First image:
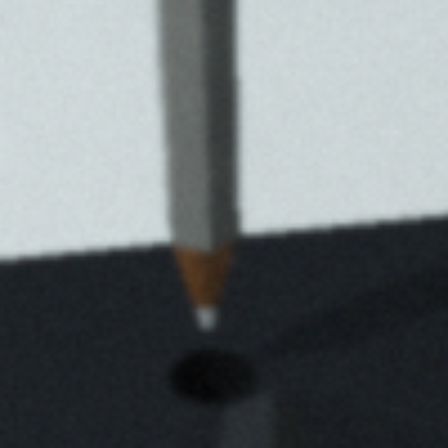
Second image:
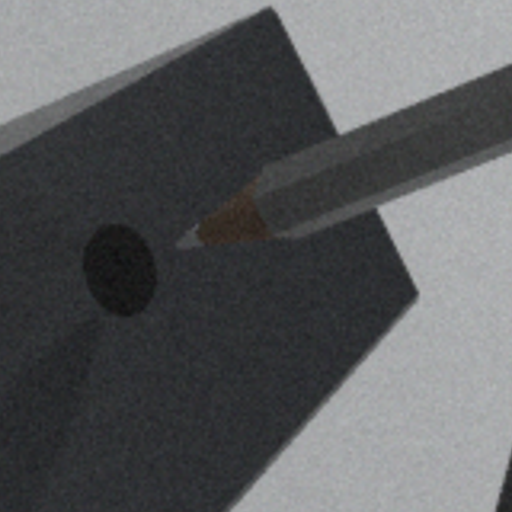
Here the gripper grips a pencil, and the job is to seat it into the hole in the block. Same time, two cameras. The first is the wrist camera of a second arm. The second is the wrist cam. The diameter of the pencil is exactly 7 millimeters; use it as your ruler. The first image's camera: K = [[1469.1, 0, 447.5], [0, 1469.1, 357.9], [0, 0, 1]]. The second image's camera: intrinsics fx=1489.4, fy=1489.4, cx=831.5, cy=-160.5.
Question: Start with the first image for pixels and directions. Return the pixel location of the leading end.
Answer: (207, 326)

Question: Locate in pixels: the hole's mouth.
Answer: (213, 376)

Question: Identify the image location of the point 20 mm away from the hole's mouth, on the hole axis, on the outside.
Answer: (208, 202)

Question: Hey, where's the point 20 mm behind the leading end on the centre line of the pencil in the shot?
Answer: (200, 142)

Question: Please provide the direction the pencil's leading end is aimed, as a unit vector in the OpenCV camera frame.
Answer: [-0.08, 0.77, 0.63]

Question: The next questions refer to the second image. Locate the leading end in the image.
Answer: (179, 244)

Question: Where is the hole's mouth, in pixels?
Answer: (121, 269)

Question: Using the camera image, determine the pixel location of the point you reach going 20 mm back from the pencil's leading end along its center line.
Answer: (366, 167)

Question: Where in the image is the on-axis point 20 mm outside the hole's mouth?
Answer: (304, 195)

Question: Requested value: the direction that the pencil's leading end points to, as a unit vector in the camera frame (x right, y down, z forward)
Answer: [-0.90, 0.39, 0.22]

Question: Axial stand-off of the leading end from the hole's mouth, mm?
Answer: 6.2 mm

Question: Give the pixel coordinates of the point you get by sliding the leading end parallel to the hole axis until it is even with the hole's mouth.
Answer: (123, 266)

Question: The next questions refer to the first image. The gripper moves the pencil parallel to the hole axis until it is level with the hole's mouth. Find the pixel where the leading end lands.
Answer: (208, 377)

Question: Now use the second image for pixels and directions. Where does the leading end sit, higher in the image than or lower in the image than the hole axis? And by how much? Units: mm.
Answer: 0.2 mm higher

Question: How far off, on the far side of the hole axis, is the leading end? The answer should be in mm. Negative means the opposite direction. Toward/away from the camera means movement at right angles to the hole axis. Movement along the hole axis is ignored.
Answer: 0.4

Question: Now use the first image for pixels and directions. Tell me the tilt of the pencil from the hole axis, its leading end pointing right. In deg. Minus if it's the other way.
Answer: 0.3

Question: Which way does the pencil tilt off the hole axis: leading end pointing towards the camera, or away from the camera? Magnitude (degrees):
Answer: 0.2° away
